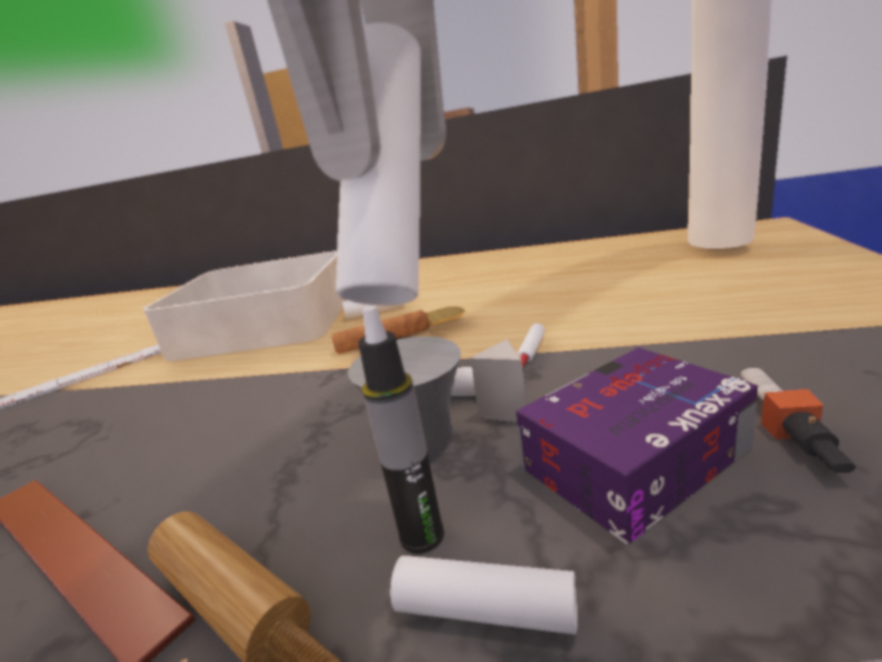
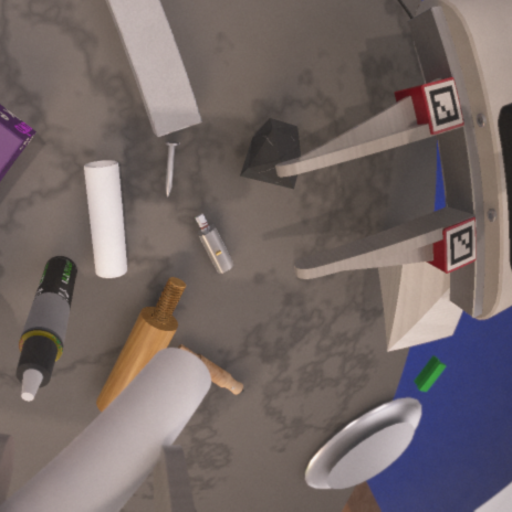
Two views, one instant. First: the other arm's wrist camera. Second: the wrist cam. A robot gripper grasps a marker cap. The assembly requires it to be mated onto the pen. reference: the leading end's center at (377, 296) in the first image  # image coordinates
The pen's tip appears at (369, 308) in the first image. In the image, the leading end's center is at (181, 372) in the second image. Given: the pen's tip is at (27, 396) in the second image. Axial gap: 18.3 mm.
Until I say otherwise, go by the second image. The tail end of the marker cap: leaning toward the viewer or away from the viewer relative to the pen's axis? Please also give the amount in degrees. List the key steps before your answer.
If it were straight, the marker cap would be seen about 43° from end-on
It's seen about 49° from end-on
Its tail end leans 49 - 43 = 6° away from the viewer, so its leading end points toward the viewer
Answer: Away, 6°
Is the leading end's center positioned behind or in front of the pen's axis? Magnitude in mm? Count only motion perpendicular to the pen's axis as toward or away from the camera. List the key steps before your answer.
The second image: leading end at (181, 372), pen at (27, 396)
The first image: leading end at (377, 296), pen at (369, 308)
Let g be the gap along the axis, d the offset away from the second image's camera, and s the offset to the right in the second image
s ≈ 41.2 mm
In the second image it looks -12.7 mm out along the axis: 0.74 g + 0.66 d - 0.15 s = -12.7
In the first image it looks 2.0 mm across the axis (right is positive): -0.83 d - 0.56 s = 2.0
Solving: g = 18.1 mm, d = -30.2 mm
Answer: In front, 30.2 mm
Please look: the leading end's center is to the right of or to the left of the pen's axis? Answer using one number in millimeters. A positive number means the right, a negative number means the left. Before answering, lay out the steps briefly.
Leading end at (181, 372), pen at (27, 396)
Gap along the axis ≈ 18.3 mm
Pushed straight on, it lands at (171, 329)
Its miss has a component of 140.8 px to the right
Scale that way ≈ 3.42 px/mm
Offset = 140.8 / 3.42 = 41.2 mm
Answer: 41.2
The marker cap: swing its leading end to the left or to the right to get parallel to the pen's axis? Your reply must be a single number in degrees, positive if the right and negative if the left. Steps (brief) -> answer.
Leading end at (181, 372)
30 mm back along its center line: (107, 462)
If it were straight, that would be at (202, 475)
The difference has a component of 91.0 px to the left
At about 5.39 px/mm, that's 91.0 / 5.39 = 16.9 mm
Its tail end leans asin(16.9 / 30) = 34° that way, so its leading end points to the right
Answer: -34
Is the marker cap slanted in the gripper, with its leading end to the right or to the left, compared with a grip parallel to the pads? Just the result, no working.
Right
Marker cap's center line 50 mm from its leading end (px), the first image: (383, 69)
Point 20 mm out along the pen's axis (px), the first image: (354, 243)
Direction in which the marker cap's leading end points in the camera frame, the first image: [0.00, 0.98, -0.20]
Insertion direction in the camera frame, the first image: [0.16, 0.91, 0.37]
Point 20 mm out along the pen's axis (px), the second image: (15, 443)
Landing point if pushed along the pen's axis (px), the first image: (396, 379)
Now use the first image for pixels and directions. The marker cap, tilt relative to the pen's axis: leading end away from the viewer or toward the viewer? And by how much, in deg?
Toward, 32°
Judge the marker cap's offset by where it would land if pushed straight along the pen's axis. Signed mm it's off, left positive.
-2.5 mm
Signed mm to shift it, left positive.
2.5 mm
